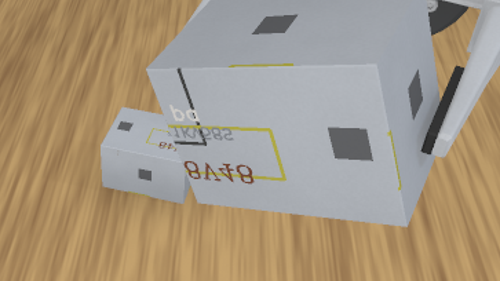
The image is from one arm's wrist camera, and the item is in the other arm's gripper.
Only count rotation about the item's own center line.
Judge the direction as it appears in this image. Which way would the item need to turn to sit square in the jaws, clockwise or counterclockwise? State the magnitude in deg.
clockwise, 20.6 deg
